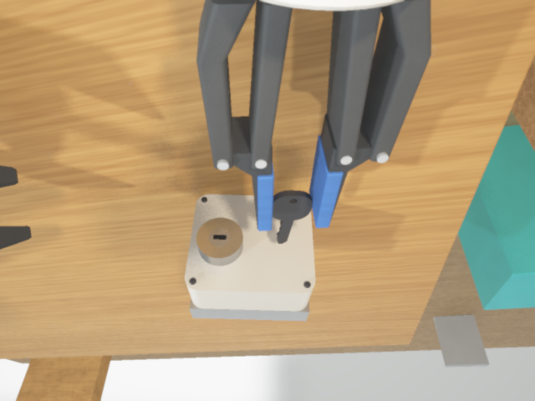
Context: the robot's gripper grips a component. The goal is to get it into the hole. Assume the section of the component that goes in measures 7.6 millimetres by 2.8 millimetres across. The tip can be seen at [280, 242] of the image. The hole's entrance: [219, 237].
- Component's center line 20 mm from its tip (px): [285, 224]
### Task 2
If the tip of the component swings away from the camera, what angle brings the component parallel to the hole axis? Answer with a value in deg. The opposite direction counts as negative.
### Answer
2
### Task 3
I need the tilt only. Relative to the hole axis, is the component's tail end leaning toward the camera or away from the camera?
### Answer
Away
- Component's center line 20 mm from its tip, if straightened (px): [282, 225]
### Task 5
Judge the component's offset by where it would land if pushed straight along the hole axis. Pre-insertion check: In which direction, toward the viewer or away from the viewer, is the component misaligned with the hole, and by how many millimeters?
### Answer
Toward the viewer, 4.9 mm
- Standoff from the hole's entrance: 2.7 mm
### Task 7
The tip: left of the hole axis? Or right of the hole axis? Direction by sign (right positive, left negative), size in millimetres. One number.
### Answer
37.8
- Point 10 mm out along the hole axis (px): [218, 229]
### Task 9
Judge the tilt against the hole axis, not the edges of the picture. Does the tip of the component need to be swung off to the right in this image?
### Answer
Yes.
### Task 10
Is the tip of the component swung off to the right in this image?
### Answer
No.
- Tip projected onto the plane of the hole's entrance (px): [279, 244]
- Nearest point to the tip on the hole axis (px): [219, 235]
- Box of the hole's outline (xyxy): [213, 234, 226, 239]
